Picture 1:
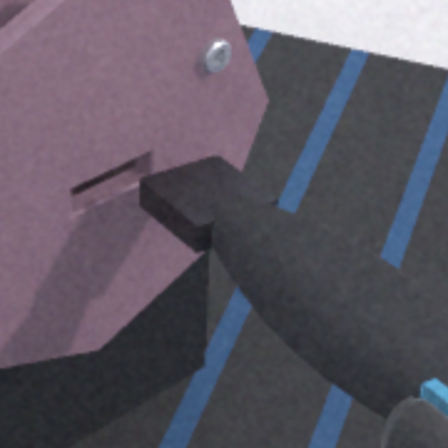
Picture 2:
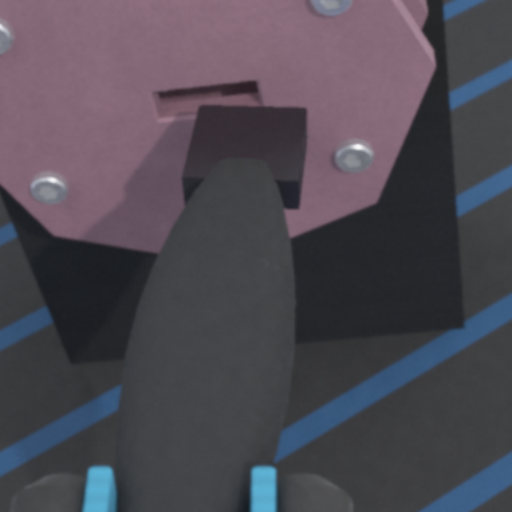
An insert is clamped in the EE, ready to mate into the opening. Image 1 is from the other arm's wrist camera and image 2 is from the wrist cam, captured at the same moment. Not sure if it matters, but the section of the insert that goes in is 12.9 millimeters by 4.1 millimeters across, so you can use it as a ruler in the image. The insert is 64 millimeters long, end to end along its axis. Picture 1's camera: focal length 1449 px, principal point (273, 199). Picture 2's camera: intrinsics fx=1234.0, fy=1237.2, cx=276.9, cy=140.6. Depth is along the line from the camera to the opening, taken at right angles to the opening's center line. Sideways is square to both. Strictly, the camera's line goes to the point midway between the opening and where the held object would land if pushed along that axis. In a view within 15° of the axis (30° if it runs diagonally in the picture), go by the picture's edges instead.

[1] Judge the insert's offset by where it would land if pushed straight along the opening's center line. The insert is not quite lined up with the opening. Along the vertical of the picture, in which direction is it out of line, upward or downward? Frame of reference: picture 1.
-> Upward

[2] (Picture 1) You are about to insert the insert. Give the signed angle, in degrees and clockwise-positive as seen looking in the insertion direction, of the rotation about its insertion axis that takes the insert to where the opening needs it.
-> -6°

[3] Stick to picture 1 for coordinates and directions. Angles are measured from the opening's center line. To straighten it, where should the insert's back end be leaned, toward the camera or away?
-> It should be leaned away from the camera.

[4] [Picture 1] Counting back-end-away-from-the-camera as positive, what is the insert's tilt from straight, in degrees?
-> -7 degrees

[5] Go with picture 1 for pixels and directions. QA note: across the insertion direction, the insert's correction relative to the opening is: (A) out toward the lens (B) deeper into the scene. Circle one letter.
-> A

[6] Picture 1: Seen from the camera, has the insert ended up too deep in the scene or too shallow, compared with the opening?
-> Too deep
